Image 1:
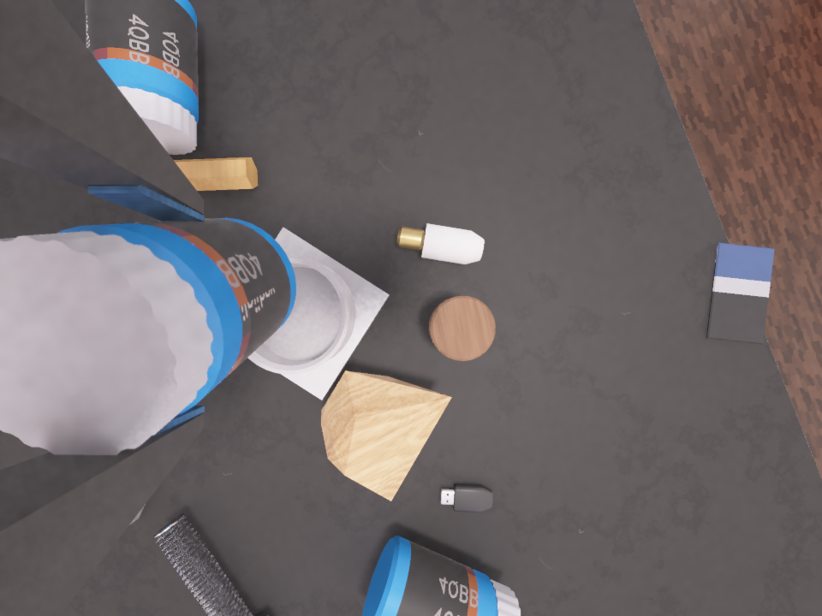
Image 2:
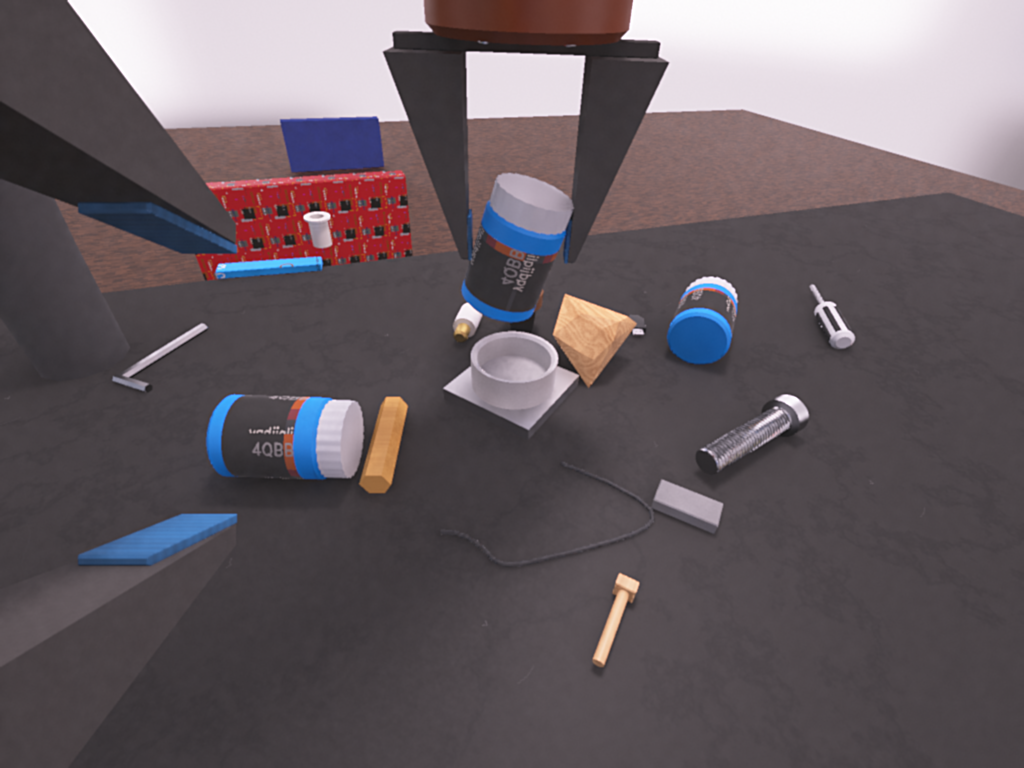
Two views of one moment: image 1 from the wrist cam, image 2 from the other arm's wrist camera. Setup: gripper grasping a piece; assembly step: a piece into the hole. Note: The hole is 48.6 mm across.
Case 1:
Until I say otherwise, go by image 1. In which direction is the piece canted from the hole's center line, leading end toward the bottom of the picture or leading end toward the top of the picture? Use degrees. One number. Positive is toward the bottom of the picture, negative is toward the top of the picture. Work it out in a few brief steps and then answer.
Leading end at [235, 282]
50 mm back along its center line: [128, 327]
If it were straight, that would be at [124, 264]
The difference has a component of 62.9 px toward the bottom of the picture
At about 4.65 px/mm, that's 62.9 / 4.65 = 13.5 mm
Its tail end leans asin(13.5 / 50) = 16° that way, so its leading end points toward the top of the picture
Answer: -16
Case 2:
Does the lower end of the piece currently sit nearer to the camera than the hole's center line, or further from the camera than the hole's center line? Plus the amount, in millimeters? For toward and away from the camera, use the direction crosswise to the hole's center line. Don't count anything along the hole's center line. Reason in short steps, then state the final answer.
Image 1: leading end at [235, 282], hole at [289, 314]
Image 2: leading end at [497, 301], hole at [514, 355]
Let g be the gap along the axis, d the offset away from image 1's camera, and s the offset downward in image 1
s ≈ -11.7 mm
In image 1 it looks 17.2 mm out along the axis: 0.31 g + 0.95 d + 0.1 s = 17.2
In image 2 it looks 30.8 mm out along the axis: 0.81 g - 0.58 d - 0.02 s = 30.8
Solving: g = 41.8 mm, d = 5.7 mm
Answer: 5.7 mm further
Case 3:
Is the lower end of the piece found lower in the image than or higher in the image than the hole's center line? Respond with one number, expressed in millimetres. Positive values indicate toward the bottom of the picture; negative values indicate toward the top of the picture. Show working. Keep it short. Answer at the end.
Leading end at [235, 282], hole at [289, 314]
Gap along the axis ≈ 41.8 mm
Pushed straight in, it lands at [278, 288]
Its miss has a component of 25.0 px toward the top of the picture
Scale that way ≈ 2.14 px/mm
Offset = 25.0 / 2.14 = 11.7 mm
Answer: -11.7
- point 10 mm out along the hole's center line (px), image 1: [281, 314]
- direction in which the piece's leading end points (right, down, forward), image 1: [0.01, -0.28, 0.96]
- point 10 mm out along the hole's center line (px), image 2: [515, 342]
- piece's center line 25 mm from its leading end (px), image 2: [510, 264]
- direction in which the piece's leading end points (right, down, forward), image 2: [-0.31, 0.73, 0.61]
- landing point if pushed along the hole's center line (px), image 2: [495, 359]
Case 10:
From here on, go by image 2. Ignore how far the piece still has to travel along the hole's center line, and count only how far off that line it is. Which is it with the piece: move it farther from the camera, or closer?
Move it farther from the camera, 5.1 mm.
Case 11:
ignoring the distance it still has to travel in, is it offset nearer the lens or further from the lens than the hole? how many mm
nearer the lens, 5.1 mm
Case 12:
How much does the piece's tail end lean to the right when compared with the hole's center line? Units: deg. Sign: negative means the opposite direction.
16
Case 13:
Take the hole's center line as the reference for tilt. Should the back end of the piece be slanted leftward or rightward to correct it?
It should be slanted leftward.
